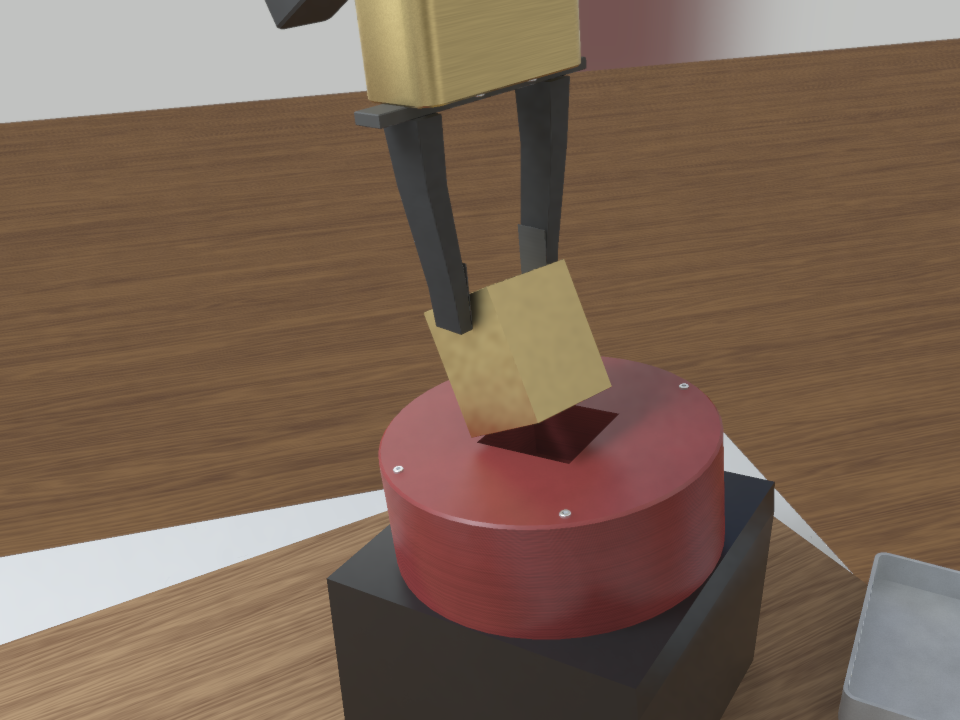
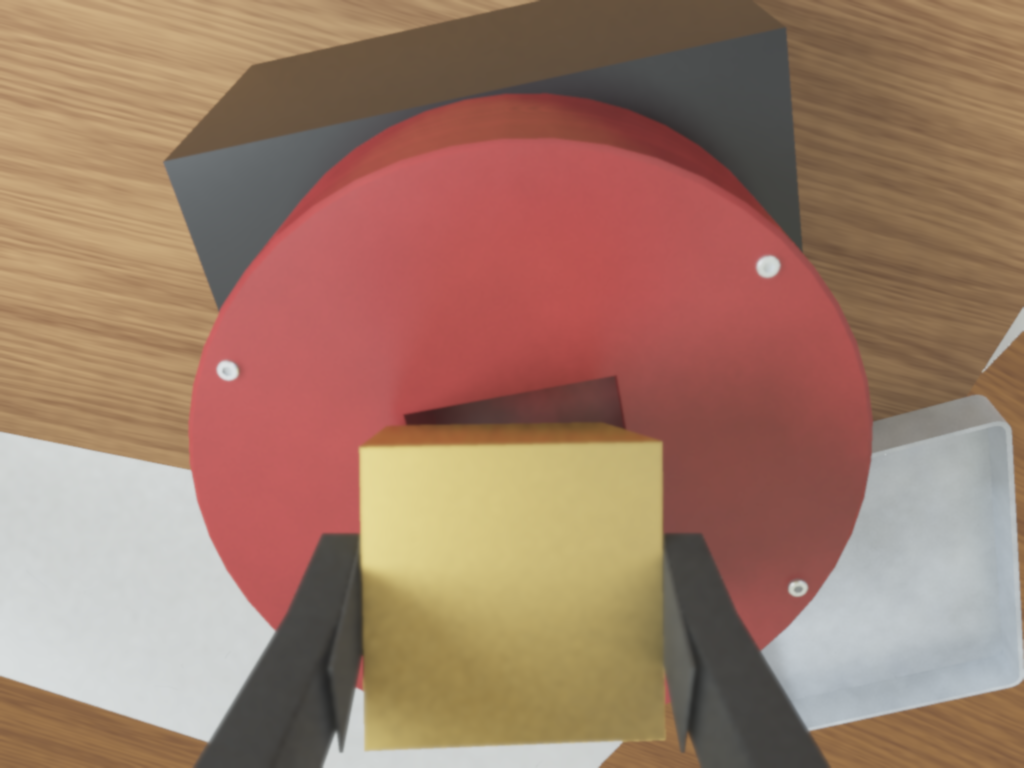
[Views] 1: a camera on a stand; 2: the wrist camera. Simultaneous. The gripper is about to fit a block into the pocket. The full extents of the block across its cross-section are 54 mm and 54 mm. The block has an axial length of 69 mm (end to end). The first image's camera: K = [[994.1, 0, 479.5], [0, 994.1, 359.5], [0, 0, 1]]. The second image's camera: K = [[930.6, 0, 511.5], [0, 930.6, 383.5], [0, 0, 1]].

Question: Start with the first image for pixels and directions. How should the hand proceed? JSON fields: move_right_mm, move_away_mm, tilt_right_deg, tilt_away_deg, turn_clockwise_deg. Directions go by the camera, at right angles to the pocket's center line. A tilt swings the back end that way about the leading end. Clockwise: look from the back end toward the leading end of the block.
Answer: {"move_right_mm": 3.1, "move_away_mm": 9.2, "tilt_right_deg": 15, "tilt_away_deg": -21, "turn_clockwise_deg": -12}
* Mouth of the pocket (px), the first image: (548, 428)
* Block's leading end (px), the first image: (541, 412)
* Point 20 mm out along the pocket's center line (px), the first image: (545, 394)
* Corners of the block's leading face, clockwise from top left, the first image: (471, 438), (543, 403), (611, 386), (538, 423)
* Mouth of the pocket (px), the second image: (530, 485)
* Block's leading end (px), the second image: (496, 531)
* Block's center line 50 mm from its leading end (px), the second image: (508, 572)
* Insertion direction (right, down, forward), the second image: [0.01, -0.44, 0.90]
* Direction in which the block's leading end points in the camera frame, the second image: [-0.06, -0.01, 1.00]
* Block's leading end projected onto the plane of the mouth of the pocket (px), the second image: (497, 499)
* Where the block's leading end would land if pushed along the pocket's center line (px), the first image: (543, 437)
